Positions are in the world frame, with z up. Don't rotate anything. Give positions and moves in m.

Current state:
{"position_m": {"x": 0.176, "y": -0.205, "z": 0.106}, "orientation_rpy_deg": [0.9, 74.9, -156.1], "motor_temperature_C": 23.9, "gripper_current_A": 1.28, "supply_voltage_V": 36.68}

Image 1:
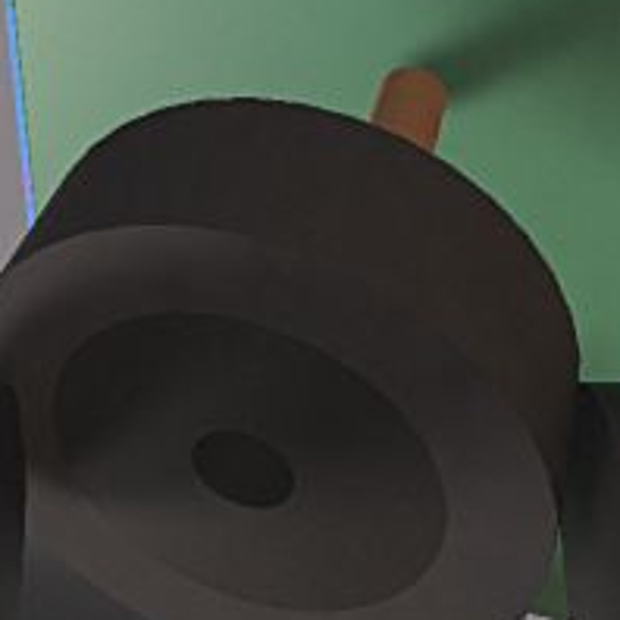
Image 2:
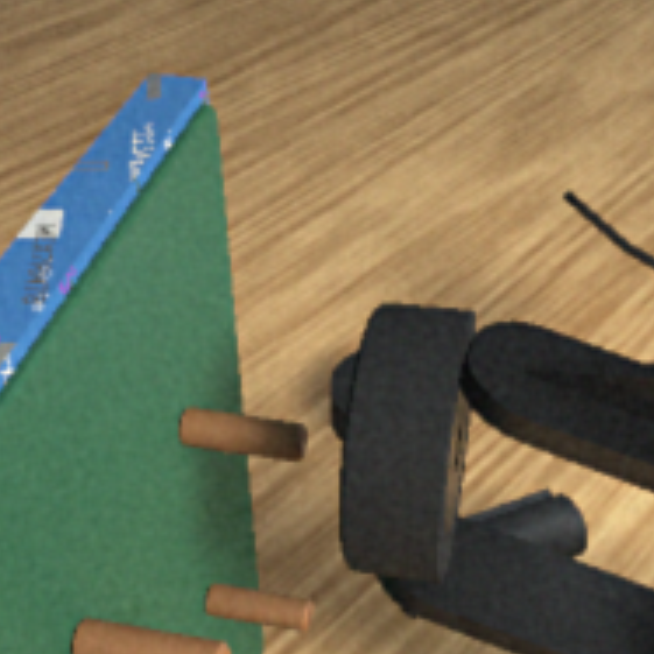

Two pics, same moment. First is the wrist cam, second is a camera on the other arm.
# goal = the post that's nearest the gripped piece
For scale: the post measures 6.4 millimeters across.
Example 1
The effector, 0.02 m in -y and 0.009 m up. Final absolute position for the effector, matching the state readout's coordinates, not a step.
{"x": 0.176, "y": -0.225, "z": 0.115}

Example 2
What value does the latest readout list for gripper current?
1.28 A
